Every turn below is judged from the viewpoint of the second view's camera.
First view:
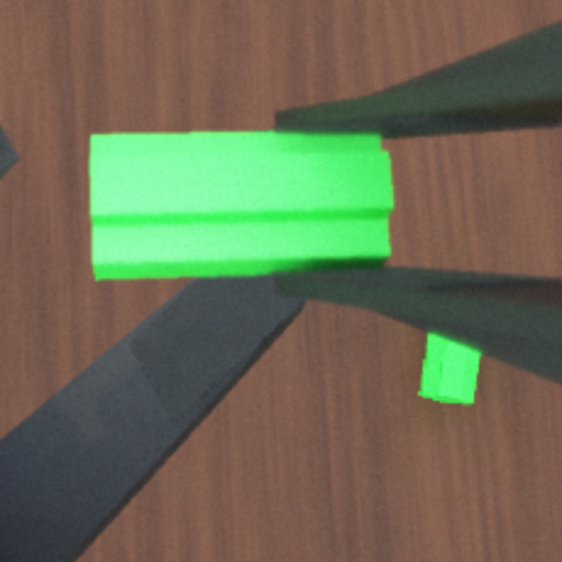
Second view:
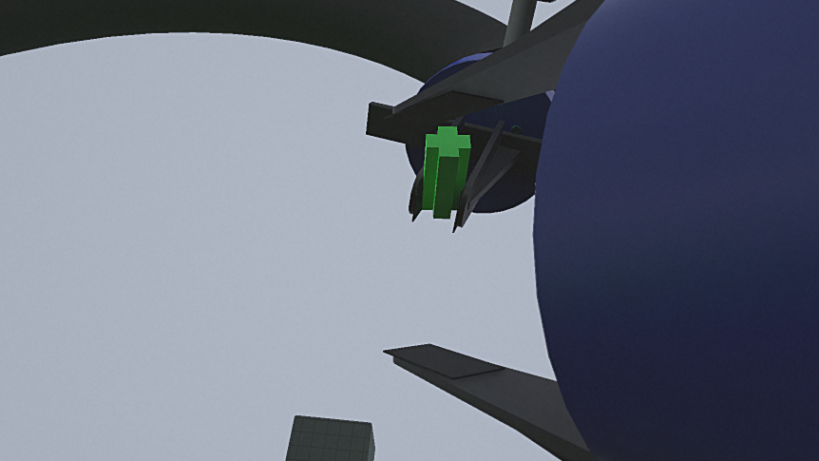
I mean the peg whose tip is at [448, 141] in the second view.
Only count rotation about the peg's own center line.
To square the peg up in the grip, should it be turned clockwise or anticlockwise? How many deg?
Clockwise, 18°
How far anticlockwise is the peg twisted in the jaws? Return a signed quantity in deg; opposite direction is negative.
18
